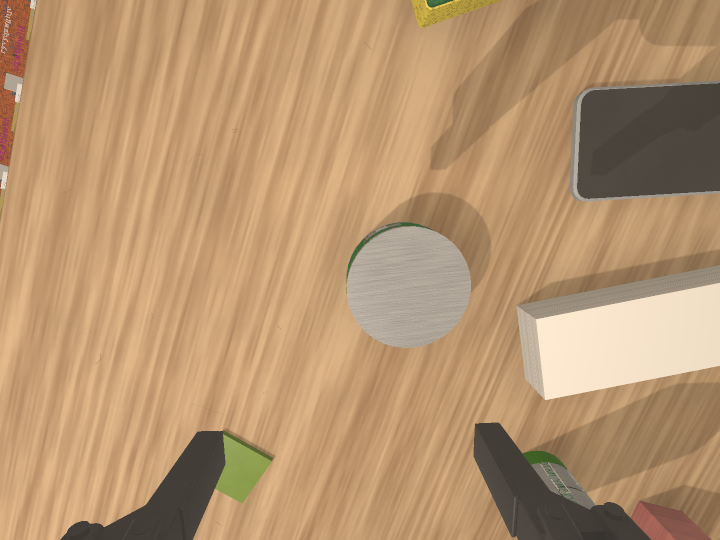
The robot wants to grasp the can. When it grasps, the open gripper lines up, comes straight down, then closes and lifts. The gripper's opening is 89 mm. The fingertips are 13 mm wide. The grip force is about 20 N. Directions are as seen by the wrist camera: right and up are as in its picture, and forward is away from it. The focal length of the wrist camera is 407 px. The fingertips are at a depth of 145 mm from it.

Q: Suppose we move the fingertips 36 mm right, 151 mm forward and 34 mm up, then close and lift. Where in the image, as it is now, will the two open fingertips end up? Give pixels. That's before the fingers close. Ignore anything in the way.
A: (343, 309) and (465, 307)

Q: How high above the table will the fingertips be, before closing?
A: 19 mm

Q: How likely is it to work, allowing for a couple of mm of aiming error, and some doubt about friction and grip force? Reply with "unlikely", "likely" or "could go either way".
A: likely

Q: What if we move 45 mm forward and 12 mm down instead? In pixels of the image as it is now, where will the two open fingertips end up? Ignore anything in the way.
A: (256, 430) and (446, 425)

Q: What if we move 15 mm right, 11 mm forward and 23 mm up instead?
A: (272, 373) and (503, 367)

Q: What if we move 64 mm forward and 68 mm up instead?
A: (266, 259) and (439, 256)

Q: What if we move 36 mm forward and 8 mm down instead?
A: (251, 431) and (451, 425)
